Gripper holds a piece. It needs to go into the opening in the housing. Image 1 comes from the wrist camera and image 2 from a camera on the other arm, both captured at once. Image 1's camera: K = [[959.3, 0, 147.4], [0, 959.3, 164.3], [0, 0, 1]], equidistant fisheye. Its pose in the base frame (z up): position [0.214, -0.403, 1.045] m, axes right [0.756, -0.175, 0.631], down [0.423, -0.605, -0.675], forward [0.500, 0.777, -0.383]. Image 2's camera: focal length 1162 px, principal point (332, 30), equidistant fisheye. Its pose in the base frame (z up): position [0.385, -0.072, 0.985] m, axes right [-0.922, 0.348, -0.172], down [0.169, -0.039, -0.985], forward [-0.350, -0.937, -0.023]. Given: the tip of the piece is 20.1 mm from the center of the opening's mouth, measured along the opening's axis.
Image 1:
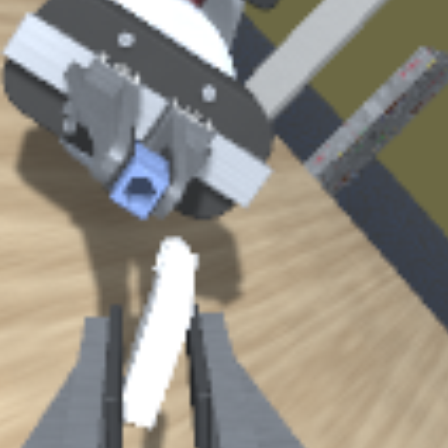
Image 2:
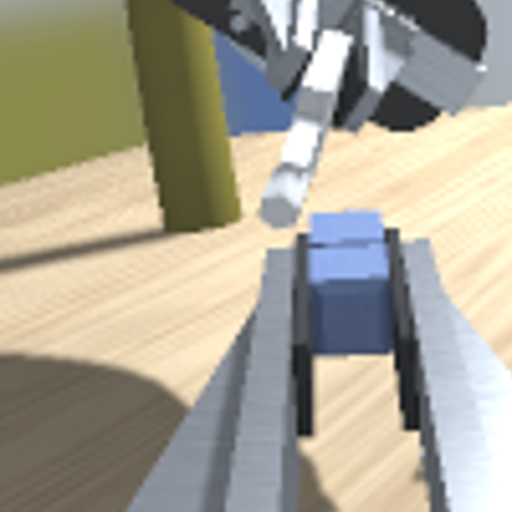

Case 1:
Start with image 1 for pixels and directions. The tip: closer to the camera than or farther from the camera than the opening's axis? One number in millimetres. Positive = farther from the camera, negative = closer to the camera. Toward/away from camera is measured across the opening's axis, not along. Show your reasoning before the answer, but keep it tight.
Image 1: tip at (173, 250), opening at (139, 192)
Image 2: tip at (278, 212), opening at (347, 245)
Let g be the gap along the axis, d the offset away from image 1's camera, and s the offset to the right in image 1
s ≈ 7.2 mm
In image 1 it looks 13.3 mm out along the axis: 0.28 g + 0.96 d - 0.05 s = 13.3
In image 2 it looks 5.9 mm out along the axis: 0.4 g - 0.73 d + 0.54 s = 5.9
Solving: g = 20.2 mm, d = 8.3 mm
So: 8.3
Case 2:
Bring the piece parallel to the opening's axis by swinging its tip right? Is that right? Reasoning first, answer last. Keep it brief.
Tip at (173, 250)
50 mm back along its center line: (161, 321)
If it were straight, that would be at (183, 347)
The difference has a component of 21.0 px left
At about 5.69 px/mm, that's 21.0 / 5.69 = 3.7 mm
Its back end leans asin(3.7 / 50) = 4° that way, so its tip points right
So: no
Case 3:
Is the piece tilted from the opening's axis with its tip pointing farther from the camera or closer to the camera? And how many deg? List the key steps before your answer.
Tip at (173, 250)
50 mm back along its center line: (161, 321)
If it were straight, that would be at (183, 347)
The difference has a component of 26.4 px closer to the camera
At about 5.13 px/mm, that's 26.4 / 5.13 = 5.1 mm
Its back end leans asin(5.1 / 50) = 6° that way, so its tip points farther from the camera
So: farther, 6°
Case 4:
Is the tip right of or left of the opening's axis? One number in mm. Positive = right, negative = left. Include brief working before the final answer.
Tip at (173, 250), opening at (139, 192)
Gap along the axis ≈ 20.1 mm
Pushed straight in, it lands at (170, 223)
Its miss has a component of 29.4 px right
Scale that way ≈ 4.1 px/mm
Offset = 29.4 / 4.1 = 7.2 mm
So: 7.2
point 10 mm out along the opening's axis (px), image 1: (139, 204)
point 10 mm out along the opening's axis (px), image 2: (346, 219)
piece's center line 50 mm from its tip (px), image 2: (316, 109)
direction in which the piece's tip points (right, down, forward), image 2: [-0.11, 0.27, -0.96]
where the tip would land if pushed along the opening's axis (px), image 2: (273, 265)
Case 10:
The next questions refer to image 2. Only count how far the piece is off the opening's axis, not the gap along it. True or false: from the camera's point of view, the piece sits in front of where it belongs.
False
